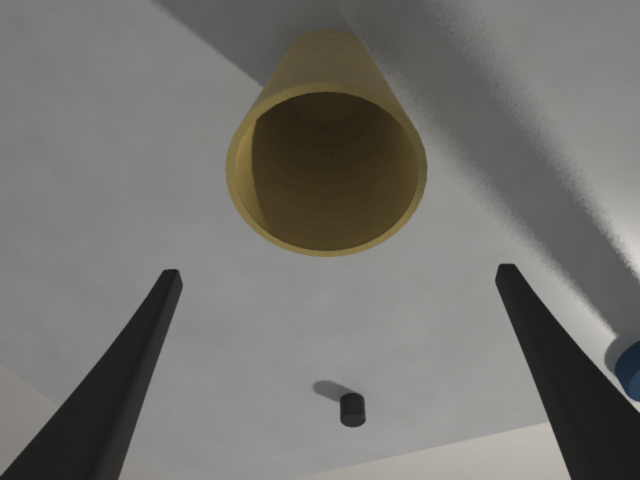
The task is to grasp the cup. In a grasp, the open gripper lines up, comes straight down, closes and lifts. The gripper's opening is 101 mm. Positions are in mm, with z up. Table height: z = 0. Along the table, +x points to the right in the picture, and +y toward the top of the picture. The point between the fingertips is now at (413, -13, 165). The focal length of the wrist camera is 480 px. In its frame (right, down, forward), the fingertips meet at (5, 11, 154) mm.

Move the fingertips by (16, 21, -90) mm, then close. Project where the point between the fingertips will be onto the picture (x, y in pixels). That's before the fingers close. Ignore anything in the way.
(372, 101)

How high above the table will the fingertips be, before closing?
75 mm

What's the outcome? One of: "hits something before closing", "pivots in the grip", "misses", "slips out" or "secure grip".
hits something before closing

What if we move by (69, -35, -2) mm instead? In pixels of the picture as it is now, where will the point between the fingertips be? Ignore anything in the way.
(522, 343)

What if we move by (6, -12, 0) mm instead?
(354, 301)

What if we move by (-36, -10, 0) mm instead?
(229, 296)

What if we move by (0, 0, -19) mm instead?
(336, 239)

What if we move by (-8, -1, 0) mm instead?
(313, 278)

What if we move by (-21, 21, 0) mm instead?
(267, 222)

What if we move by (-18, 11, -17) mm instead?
(283, 216)

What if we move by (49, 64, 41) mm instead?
(633, 163)
